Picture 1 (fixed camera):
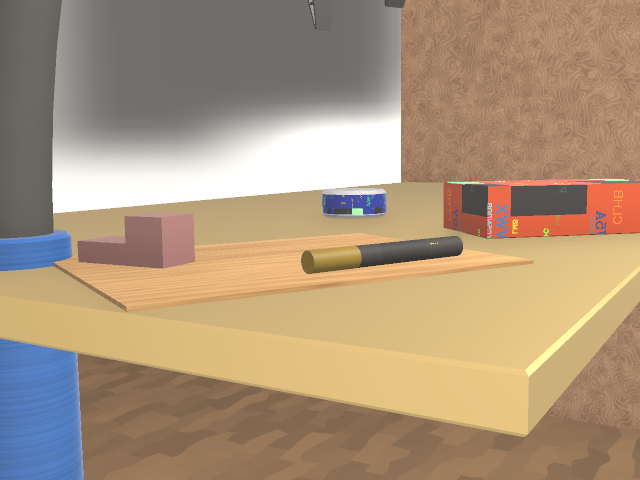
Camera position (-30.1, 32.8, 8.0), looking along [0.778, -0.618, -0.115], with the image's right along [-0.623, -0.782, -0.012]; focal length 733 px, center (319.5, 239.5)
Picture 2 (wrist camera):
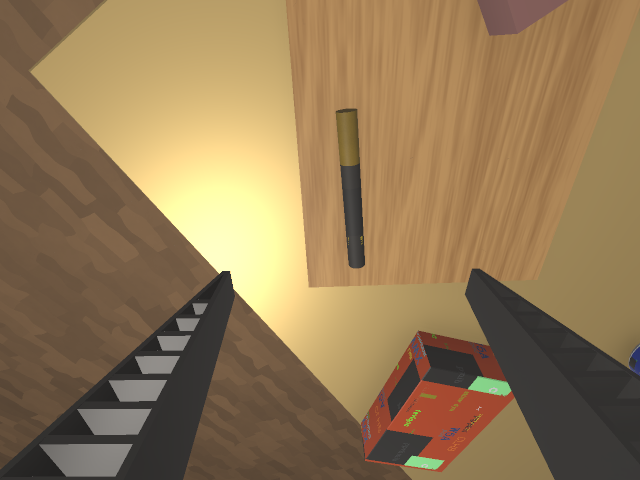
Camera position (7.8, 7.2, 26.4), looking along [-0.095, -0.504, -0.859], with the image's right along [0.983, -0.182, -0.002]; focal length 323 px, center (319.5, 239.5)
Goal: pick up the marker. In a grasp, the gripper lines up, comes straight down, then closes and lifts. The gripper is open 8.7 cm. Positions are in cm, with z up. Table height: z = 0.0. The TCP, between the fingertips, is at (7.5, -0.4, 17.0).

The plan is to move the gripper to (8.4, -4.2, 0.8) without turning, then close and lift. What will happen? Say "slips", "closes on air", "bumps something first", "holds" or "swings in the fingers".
holds
